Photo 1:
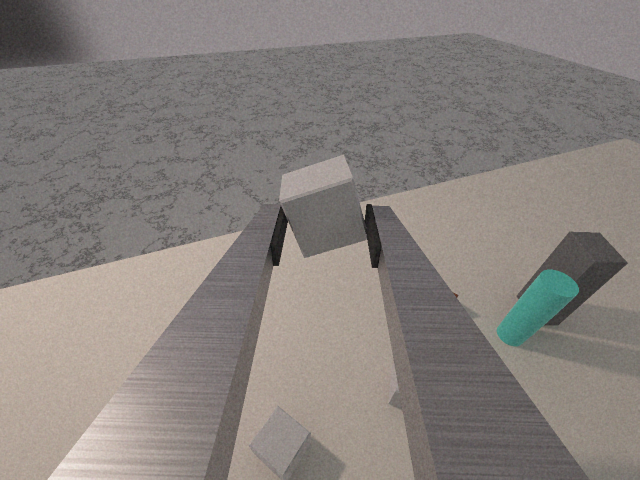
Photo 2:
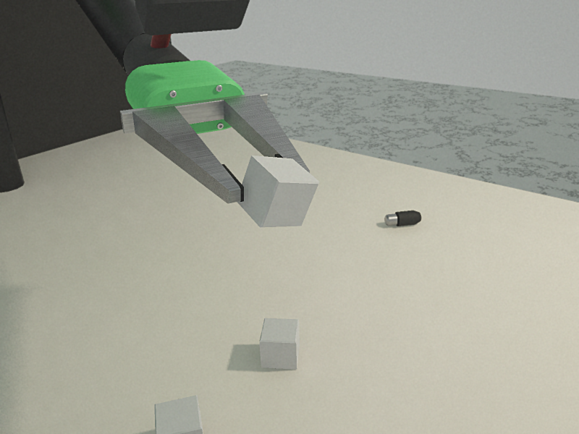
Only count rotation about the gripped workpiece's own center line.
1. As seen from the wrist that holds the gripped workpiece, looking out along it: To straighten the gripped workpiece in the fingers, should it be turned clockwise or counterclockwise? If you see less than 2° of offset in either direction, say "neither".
Clockwise

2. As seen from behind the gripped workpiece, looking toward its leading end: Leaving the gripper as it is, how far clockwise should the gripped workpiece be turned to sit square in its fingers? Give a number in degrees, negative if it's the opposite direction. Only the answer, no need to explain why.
18

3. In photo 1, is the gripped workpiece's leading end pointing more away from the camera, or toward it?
Away

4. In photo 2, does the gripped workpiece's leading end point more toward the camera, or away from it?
Toward
